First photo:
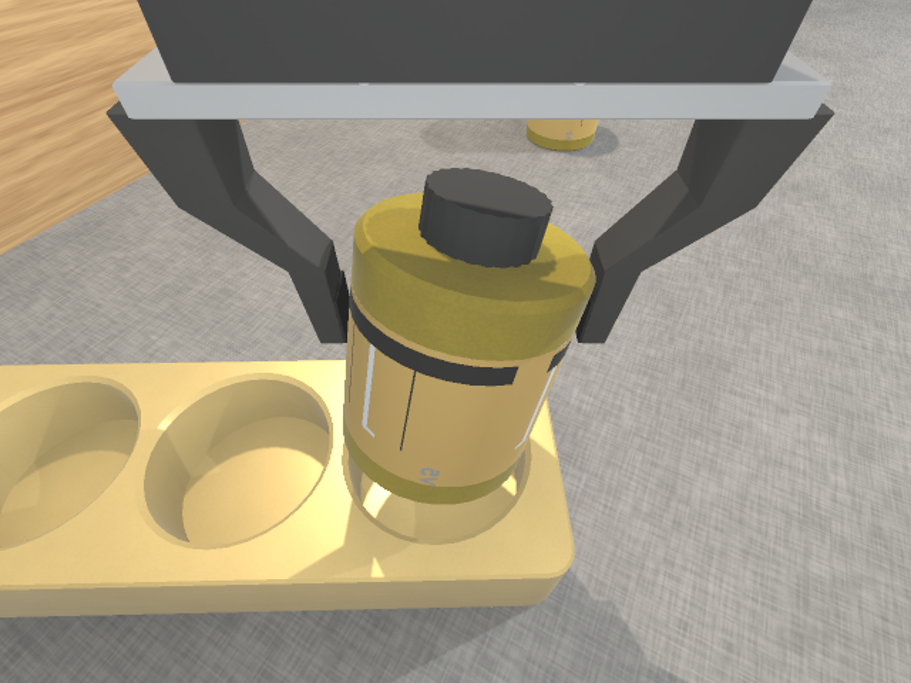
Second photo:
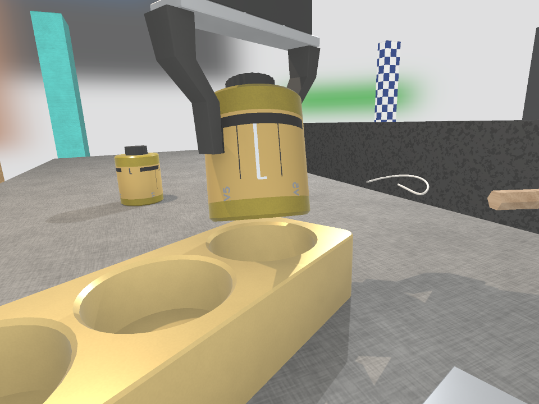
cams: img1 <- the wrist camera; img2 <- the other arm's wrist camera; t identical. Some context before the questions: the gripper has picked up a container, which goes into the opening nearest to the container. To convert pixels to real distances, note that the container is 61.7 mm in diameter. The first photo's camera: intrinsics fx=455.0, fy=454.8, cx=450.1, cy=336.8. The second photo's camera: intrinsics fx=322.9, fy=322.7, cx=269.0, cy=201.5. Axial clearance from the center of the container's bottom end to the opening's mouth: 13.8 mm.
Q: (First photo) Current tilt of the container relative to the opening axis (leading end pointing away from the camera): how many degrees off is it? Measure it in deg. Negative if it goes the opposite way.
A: -11.6

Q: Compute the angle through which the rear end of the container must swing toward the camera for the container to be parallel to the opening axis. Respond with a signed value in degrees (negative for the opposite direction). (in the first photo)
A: 11.6
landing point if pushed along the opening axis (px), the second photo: [261, 238]
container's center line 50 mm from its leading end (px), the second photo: [254, 137]
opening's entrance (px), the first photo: [436, 445]
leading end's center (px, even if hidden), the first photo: [433, 427]
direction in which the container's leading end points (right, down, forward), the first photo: [-0.18, 0.78, 0.59]
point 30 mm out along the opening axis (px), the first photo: [434, 401]
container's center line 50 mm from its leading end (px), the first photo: [461, 309]
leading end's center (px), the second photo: [260, 217]
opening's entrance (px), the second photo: [261, 238]
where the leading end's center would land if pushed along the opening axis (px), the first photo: [434, 446]

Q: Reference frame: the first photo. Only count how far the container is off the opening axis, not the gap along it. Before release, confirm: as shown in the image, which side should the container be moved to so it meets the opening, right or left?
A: Right
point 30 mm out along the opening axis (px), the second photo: [259, 191]

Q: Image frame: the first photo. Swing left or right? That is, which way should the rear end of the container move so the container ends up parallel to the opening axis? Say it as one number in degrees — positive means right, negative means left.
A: -11.3

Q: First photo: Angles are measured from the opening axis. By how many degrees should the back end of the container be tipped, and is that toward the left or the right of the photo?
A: 11.3°, toward the left.

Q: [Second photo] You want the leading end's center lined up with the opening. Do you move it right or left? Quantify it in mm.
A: right, 0.4 mm
